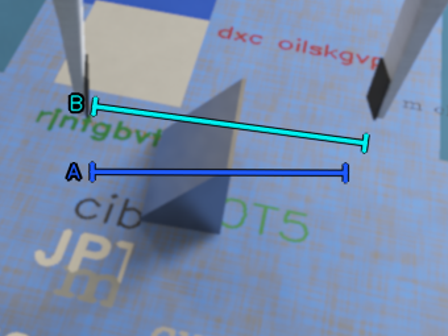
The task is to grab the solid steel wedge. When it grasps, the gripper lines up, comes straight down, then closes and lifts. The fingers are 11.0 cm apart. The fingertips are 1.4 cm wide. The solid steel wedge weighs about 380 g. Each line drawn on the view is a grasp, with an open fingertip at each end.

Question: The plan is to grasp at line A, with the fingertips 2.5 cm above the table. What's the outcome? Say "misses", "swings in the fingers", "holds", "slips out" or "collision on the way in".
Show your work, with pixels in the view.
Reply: Open fingertips: [92, 171] and [345, 173]
Way in: clear.
The fingers overlap it by 1.7 cm from their tips.
Width at the pads: 1.9 cm
Once gripped, the pads press on it about 25° from head-on.
Weight: about 380 g
Center of mass: [203, 161], 1.7 cm horizontally from the middle of where it's gripped
That's more twist than the pads can resist.
Answer: swings in the fingers
